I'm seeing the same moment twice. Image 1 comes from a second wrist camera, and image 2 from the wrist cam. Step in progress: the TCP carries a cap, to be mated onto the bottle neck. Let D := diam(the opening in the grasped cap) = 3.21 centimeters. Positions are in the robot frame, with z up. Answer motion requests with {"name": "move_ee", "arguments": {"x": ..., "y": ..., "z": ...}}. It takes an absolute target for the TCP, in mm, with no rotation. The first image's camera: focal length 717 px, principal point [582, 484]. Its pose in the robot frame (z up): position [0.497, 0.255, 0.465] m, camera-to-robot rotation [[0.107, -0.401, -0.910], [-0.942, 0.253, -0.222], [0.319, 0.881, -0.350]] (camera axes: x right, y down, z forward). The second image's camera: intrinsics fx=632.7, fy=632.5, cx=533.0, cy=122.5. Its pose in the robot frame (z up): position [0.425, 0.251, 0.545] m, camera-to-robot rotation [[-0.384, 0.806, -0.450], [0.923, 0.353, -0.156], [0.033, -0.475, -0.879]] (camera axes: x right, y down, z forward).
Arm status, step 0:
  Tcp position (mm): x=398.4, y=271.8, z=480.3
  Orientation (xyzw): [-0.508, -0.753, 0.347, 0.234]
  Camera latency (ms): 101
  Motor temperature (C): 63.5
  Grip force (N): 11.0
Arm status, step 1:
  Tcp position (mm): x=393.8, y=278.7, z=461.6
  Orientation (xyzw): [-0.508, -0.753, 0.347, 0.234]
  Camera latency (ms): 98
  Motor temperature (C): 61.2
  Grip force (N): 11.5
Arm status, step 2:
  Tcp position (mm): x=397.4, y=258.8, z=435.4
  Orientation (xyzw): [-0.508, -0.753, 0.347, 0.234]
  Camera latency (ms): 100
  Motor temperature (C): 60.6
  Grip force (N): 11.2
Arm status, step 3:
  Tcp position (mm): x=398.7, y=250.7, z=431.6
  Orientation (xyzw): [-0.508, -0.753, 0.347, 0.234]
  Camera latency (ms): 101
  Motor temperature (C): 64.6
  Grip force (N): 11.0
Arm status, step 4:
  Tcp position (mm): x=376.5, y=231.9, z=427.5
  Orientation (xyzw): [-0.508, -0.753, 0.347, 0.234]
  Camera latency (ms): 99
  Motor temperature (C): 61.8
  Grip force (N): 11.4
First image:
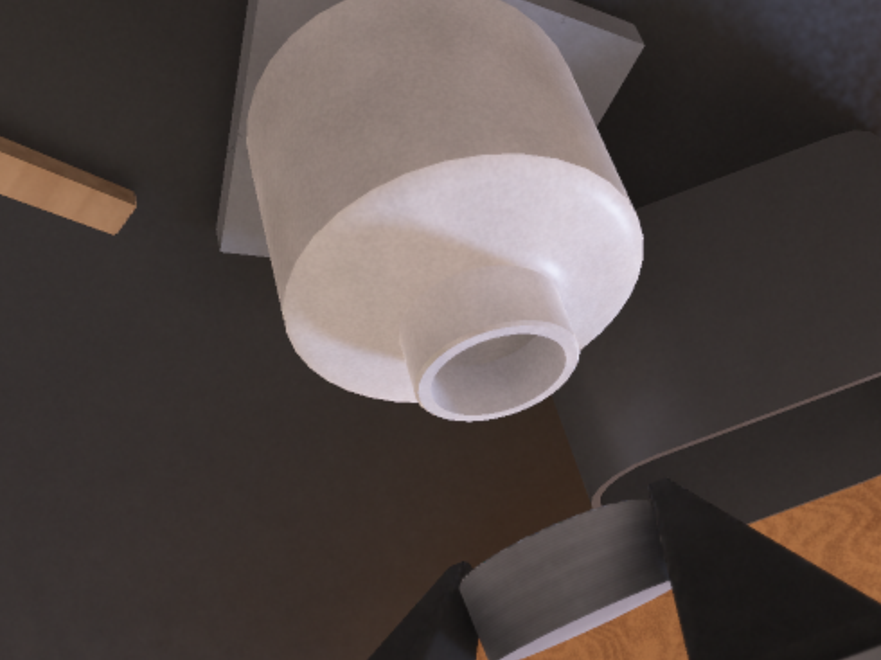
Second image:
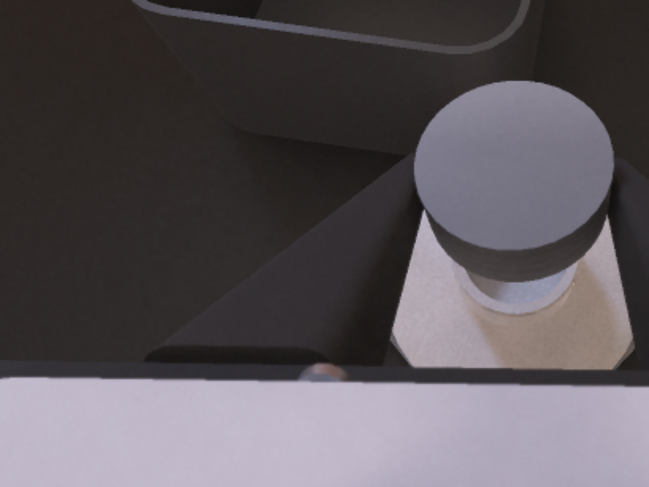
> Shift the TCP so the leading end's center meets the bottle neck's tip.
{"name": "move_ee", "arguments": {"x": 376.5, "y": 231.9, "z": 393.1}}

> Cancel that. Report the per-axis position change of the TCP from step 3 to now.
x=-22.2, y=-18.8, z=-4.1
